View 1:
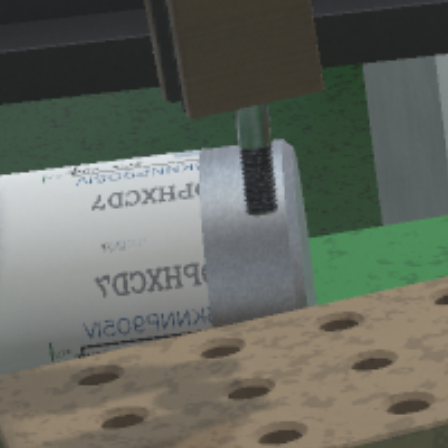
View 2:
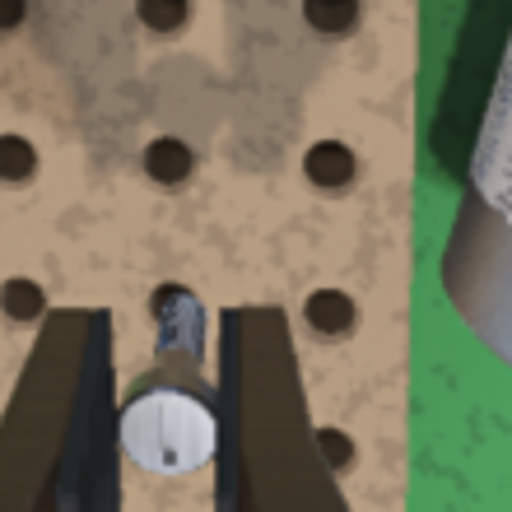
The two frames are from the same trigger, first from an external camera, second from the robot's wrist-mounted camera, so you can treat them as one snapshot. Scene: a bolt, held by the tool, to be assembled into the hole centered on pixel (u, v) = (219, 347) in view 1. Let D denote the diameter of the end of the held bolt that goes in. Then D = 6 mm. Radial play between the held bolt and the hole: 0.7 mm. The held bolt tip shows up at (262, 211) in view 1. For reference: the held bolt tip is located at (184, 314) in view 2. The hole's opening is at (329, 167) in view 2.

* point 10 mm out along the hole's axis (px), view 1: (212, 296)
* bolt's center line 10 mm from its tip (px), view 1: (256, 156)
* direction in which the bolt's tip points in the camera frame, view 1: [0.08, 0.99, 0.14]
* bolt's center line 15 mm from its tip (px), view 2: (175, 383)
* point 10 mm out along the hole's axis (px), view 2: (327, 196)
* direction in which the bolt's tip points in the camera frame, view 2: [0.12, -0.35, 0.93]
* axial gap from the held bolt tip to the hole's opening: 29.4 mm
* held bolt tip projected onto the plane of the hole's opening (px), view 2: (209, 216)
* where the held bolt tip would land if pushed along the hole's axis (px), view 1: (283, 367)

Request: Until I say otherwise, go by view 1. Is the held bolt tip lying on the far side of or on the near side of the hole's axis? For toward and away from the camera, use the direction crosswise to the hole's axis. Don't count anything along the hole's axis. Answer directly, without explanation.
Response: near side

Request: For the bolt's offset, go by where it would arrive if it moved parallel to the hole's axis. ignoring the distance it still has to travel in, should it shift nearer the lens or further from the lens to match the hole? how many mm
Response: further from the lens, 14.9 mm

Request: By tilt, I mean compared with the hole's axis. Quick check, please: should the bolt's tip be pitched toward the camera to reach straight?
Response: No

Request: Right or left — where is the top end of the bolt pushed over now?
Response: It is pushed over to the right.

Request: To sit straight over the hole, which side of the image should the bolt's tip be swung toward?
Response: Right

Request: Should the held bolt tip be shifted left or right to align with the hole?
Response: left
